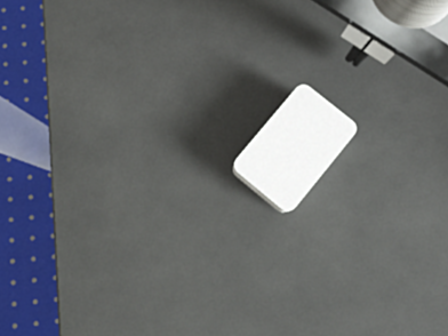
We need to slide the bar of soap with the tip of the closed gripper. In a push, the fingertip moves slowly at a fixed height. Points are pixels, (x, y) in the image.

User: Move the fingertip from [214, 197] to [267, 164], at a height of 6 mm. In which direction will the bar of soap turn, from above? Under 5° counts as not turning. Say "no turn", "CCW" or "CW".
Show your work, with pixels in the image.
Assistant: In the image, it goes mostly right.
The center of mass is at [292, 149].
The push's line passes through the center of mass.
Pushing right, through the center of mass, slides it with almost no turn.
Answer: no turn
